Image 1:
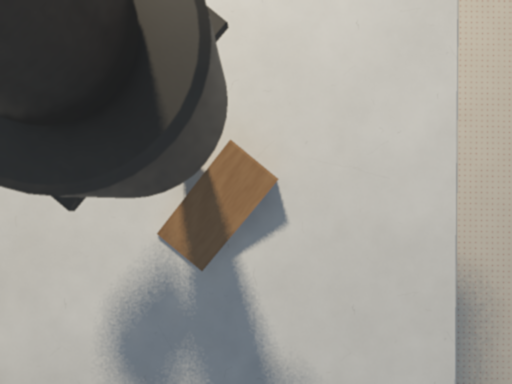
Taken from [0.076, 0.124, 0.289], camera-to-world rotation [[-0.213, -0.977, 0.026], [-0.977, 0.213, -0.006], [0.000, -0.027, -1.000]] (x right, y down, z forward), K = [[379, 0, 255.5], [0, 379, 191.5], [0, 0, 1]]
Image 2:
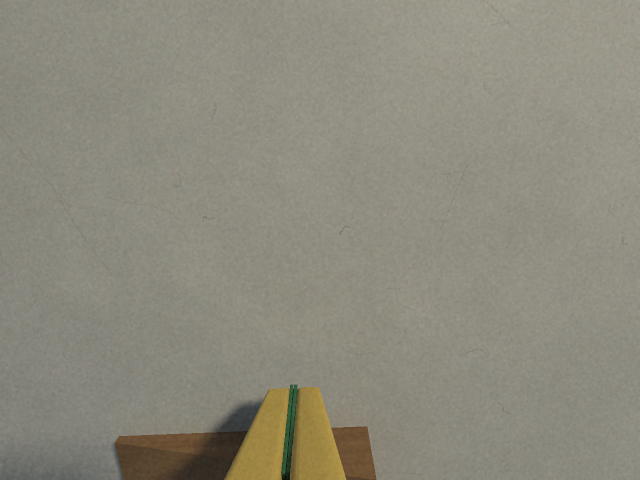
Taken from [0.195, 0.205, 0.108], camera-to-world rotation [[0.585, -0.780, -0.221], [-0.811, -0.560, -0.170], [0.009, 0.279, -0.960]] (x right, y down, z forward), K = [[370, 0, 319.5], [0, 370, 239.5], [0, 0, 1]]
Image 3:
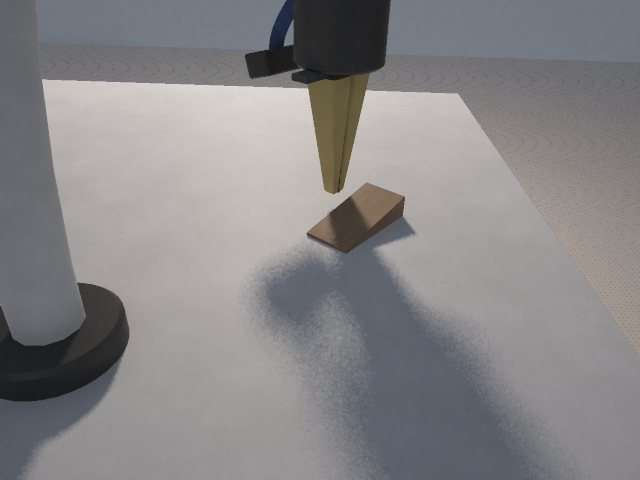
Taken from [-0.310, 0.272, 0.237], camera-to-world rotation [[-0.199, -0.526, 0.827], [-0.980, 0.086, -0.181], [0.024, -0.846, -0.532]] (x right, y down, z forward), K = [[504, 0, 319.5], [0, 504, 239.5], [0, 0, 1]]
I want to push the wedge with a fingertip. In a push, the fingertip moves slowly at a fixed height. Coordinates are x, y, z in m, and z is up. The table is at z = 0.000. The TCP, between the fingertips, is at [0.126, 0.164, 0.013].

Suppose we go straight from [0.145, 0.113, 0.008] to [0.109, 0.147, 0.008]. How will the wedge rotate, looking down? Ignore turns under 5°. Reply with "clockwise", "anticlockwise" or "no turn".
anticlockwise
